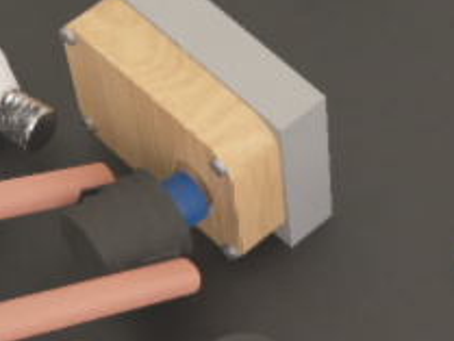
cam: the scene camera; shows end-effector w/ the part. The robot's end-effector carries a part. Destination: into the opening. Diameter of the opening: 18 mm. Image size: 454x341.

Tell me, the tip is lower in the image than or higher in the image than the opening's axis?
lower

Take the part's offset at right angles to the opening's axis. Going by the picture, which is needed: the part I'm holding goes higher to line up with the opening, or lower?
higher

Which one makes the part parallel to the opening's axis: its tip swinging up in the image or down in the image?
up

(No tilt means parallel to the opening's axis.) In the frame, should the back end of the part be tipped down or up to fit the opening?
down

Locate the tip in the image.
(193, 193)

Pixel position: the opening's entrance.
(193, 182)

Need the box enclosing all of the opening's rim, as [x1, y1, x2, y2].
[175, 160, 211, 204]

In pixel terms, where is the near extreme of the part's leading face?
(200, 189)

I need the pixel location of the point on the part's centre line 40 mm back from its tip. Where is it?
(90, 255)

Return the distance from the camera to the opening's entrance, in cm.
63.0 cm

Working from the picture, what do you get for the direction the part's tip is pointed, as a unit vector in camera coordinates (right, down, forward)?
[0.76, -0.50, 0.43]

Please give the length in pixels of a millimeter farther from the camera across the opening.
1.0

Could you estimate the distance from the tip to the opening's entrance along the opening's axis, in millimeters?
2 mm

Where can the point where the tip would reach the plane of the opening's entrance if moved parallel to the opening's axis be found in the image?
(197, 190)

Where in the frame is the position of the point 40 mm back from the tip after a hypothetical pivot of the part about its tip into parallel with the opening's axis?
(99, 266)
